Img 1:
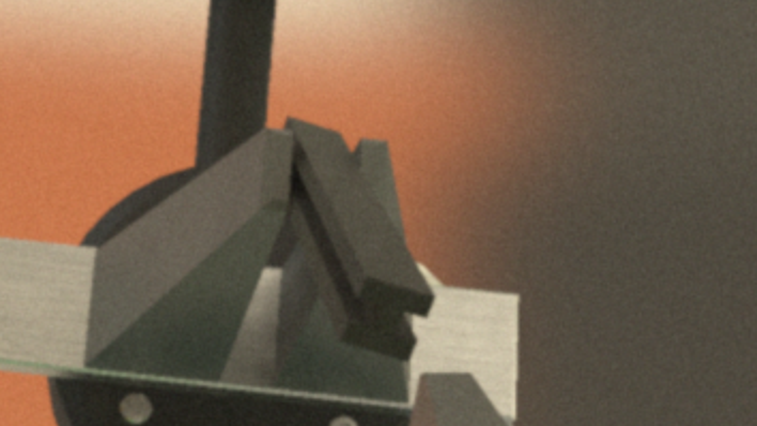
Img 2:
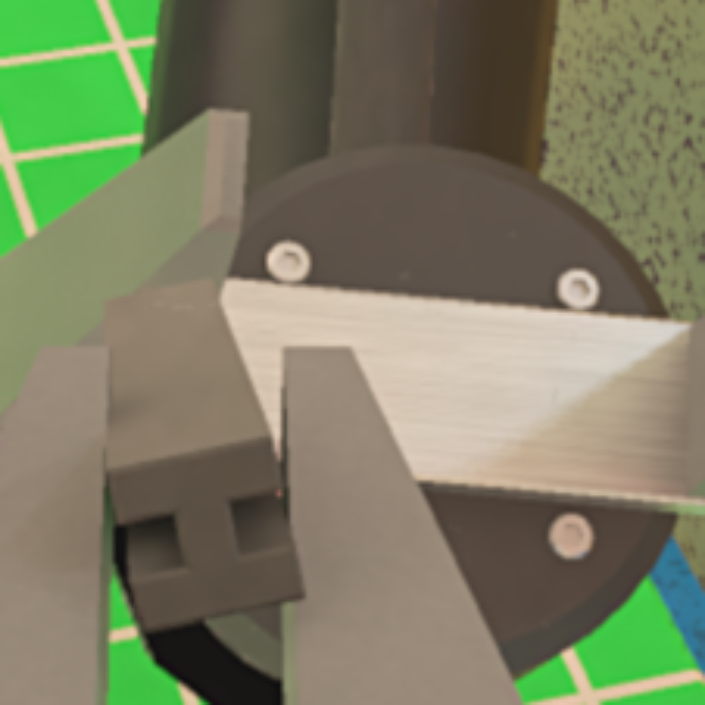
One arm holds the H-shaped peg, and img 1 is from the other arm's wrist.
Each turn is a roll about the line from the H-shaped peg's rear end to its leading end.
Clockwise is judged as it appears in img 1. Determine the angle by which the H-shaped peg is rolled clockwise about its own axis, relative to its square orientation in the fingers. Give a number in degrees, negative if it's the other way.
12

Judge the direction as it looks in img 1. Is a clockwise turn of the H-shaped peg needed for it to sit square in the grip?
No

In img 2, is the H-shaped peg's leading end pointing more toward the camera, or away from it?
Away
